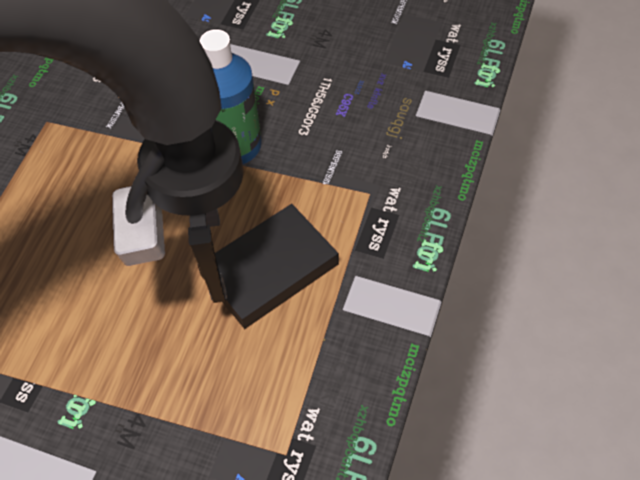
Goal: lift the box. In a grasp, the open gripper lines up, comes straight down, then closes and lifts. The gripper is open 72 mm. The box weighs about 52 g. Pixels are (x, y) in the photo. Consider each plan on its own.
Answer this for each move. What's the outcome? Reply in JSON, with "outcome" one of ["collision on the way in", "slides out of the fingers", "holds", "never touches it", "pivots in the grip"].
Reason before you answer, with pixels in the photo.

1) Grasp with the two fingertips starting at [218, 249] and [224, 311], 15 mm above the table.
Way in: clear.
The fingers overlap it by 8 mm from their tips.
They meet a corner or a slope.
That's too steep for friction to hold.
Answer: {"outcome": "slides out of the fingers"}

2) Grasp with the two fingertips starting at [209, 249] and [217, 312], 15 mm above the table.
Way in: clear.
The fingers overlap it by 8 mm from their tips.
They meet a corner or a slope.
That's too steep for friction to hold.
Answer: {"outcome": "slides out of the fingers"}
